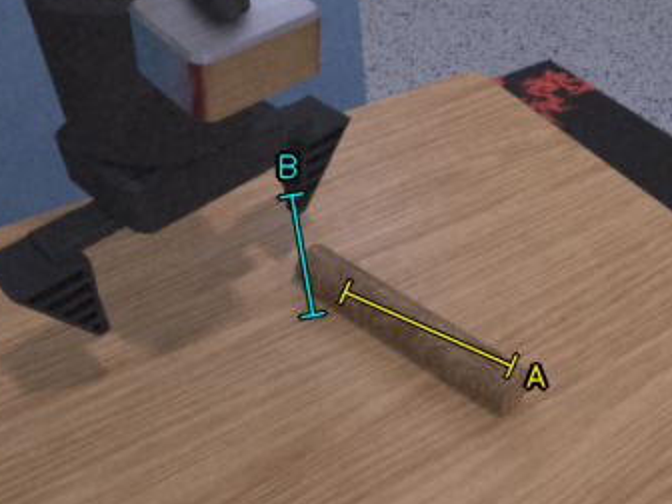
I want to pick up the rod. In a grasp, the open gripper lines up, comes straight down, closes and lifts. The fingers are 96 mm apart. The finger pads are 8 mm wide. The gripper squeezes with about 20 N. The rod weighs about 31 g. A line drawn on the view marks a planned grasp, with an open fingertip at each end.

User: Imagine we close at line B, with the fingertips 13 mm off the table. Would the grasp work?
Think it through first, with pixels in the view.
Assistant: Open fingertips: [291, 195] and [312, 315]
Way in: clear.
The fingers overlap it by 9 mm from their tips.
They only catch its edge, so the first finger pushes it aside.
Answer: No.
